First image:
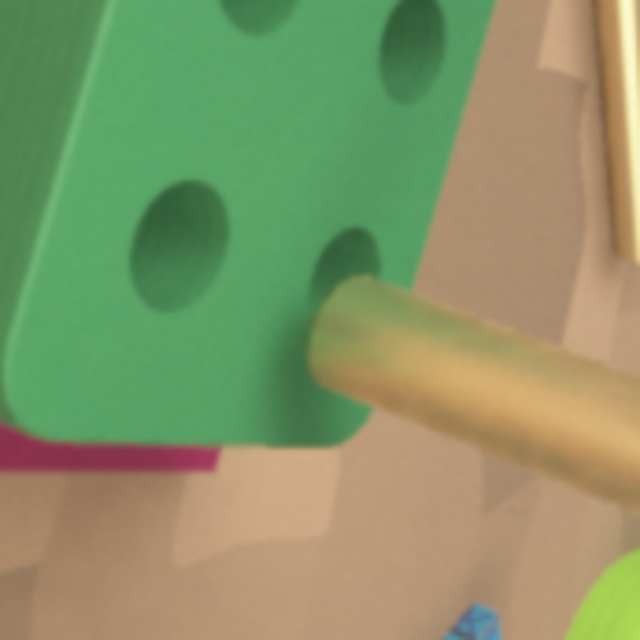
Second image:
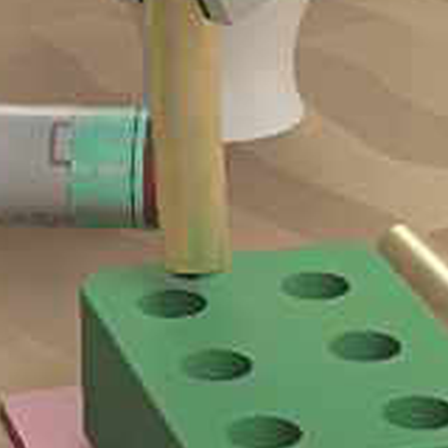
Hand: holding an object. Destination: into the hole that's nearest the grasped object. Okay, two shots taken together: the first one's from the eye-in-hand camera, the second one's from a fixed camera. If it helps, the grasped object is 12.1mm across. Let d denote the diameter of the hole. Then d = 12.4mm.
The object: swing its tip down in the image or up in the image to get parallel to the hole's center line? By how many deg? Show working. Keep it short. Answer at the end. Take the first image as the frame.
Tip at x=330, y=325
30 mm back along its center line: x=586, y=424
If it were straight, that would be at x=586, y=408
The difference has a component of 15.8 px down in the image
At about 10.69 px/mm, that's 15.8 / 10.69 = 1.5 mm
Its rear end leans asin(1.5 / 30) = 3° that way, so its tip points up in the image
Answer: Down, 3°
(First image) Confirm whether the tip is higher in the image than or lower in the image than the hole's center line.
Lower
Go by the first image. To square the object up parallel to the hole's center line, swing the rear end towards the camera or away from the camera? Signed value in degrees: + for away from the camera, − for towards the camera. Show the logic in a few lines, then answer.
If it were straight, the object would be seen about 56° from end-on
It's seen about 58° from end-on
Its rear end leans 58 - 56 = 2° away from the camera, so its tip points towards the camera
Answer: -2
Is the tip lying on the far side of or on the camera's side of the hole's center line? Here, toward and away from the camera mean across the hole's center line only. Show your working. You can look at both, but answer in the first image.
The first image: tip at x=330, y=325, hole at x=345, y=282
The second image: tip at x=195, y=271, hole at x=172, y=303
Let g be the gap along the axis, d the offset away from the first image's camera, and s the offset downward in the first image
s ≈ 4.7 mm
In the first image it looks -0.1 mm out along the axis: 0.83 g + 0.56 d - 0.01 s = -0.1
In the second image it looks 4.2 mm across the axis (right is positive): -0.98 d - 0.21 s = 4.2
Solving: g = 3.5 mm, d = -5.3 mm
Answer: Camera's side
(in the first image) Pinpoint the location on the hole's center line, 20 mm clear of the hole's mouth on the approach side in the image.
x=503, y=331
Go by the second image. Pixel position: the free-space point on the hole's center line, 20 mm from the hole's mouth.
x=171, y=198
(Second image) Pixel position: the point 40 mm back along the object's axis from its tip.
x=183, y=55
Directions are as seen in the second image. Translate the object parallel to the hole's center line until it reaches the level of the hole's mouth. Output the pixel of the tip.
x=195, y=290
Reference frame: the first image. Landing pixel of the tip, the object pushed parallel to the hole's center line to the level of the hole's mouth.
x=303, y=316
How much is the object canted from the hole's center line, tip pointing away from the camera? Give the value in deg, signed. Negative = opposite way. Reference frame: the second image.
-2
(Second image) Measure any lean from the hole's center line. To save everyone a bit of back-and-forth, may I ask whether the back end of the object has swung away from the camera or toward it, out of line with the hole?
Away
